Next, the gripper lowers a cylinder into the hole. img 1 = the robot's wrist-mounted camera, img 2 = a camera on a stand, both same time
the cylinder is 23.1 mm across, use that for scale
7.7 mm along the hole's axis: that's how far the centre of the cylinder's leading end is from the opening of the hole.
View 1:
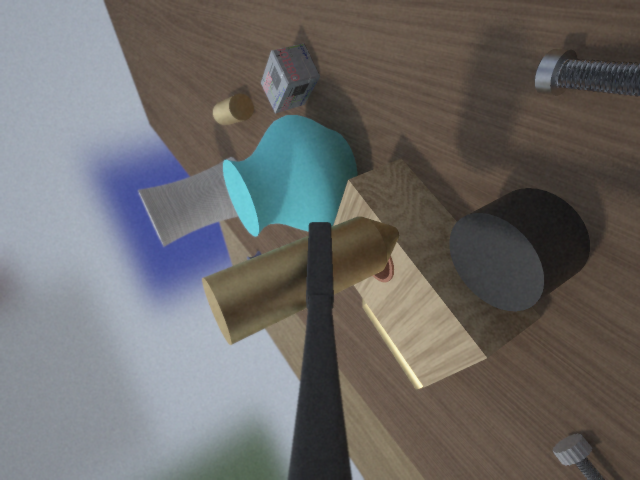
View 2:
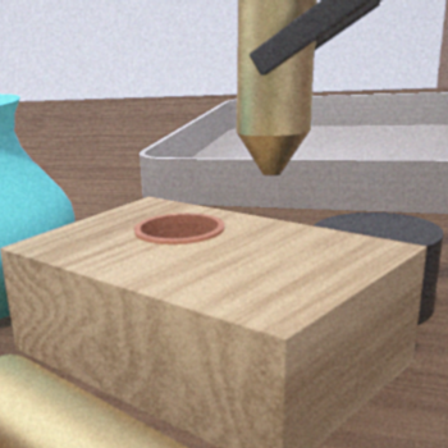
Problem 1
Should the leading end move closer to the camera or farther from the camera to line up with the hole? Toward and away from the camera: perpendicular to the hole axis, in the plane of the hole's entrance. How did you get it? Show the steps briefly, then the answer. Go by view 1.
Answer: View 1: leading end at (394, 232), hole at (374, 258)
View 2: leading end at (271, 174), hole at (178, 225)
Let g be the gap along the axis, d the offset away from view 1's camera, and s the offset downward in view 1
s ≈ -5.9 mm
In view 1 it looks -11.9 mm out along the axis: 0.88 g + 0.48 d + 0.01 s = -11.9
In view 2 it looks 30.7 mm across the axis (right is positive): -0.86 d + 0.51 s = 30.7
Solving: g = 7.9 mm, d = -39.2 mm
So: Farther
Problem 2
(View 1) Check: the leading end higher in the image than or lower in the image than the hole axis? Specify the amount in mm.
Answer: Higher, 5.9 mm
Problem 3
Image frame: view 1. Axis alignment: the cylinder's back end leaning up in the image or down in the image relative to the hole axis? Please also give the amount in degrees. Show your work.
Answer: Leading end at (394, 232)
50 mm back along its center line: (284, 281)
If it were straight, that would be at (285, 287)
The difference has a component of 5.3 px up in the image
At about 2.88 px/mm, that's 5.3 / 2.88 = 1.8 mm
Its back end leans asin(1.8 / 50) = 2° that way, so its leading end points down in the image
So: Up, 2°
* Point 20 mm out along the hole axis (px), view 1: (341, 274)
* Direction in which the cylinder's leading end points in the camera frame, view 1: [0.84, -0.34, 0.42]
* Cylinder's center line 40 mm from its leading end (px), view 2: (275, 42)
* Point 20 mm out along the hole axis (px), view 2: (176, 159)
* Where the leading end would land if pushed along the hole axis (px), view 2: (271, 197)
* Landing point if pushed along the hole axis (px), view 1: (408, 225)
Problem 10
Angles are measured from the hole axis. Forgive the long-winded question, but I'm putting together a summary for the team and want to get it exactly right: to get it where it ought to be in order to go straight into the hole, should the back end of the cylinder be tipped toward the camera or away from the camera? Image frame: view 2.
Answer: Toward
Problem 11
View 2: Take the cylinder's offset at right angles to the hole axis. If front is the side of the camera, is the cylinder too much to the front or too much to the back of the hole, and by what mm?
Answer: Too much to the back, 27.1 mm.
